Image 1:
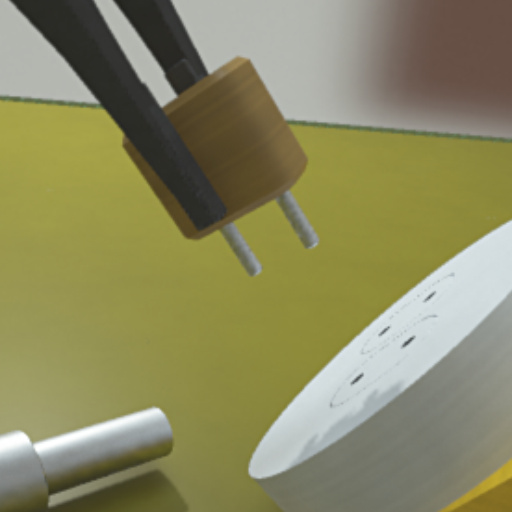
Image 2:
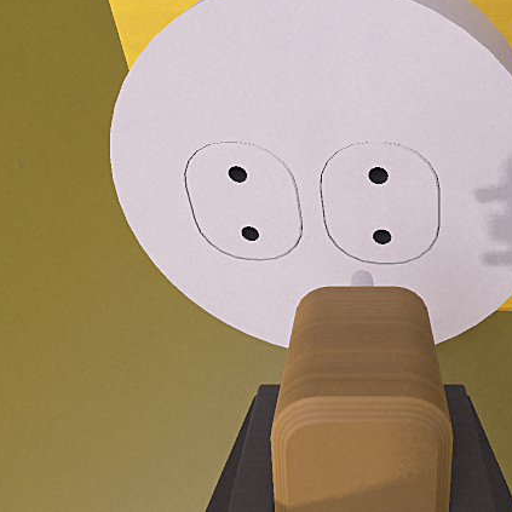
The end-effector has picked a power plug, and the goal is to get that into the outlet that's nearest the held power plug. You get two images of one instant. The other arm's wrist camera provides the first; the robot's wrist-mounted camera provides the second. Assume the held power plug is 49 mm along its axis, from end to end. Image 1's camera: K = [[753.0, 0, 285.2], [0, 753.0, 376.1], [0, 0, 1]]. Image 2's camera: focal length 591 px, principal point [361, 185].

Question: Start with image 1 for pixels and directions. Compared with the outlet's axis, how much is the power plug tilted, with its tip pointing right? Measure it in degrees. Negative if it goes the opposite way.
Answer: -9
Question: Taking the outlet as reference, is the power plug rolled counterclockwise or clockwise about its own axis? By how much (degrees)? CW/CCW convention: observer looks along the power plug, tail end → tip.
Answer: clockwise, 3°
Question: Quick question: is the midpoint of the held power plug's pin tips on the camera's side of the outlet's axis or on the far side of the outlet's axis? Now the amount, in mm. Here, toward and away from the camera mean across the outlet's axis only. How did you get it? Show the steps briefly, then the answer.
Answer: Image 1: tip at [284, 259], outlet at [382, 361]
Image 2: tip at [361, 321], outlet at [380, 207]
Let g be the gap along the axis, d the offset away from image 1's camera, and s the offset to the right in image 1
s ≈ -1.6 mm
In image 1 it looks 37.9 mm out along the axis: 0.98 g + 0.18 d = 37.9
In image 2 it looks 0.5 mm across the axis (right is positive): -0.8 d - 0.6 s = 0.5
Solving: g = 38.6 mm, d = 0.6 mm
Answer: far side, 0.6 mm
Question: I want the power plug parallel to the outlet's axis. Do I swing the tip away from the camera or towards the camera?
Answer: towards
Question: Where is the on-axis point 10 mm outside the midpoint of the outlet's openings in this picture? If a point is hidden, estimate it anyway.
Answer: [358, 334]
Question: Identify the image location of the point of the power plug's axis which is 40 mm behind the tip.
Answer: [200, 127]
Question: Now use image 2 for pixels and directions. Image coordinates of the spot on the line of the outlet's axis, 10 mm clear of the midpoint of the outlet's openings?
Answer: [376, 230]
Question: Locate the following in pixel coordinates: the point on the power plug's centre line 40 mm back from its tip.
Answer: [361, 473]
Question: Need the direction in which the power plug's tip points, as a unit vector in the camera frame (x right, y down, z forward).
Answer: [0.00, -0.31, 0.95]
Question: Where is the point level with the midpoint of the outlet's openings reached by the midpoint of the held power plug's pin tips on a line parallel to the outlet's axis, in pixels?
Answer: [381, 212]
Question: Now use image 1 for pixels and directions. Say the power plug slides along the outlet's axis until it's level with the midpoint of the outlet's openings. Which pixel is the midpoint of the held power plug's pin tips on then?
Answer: [377, 364]
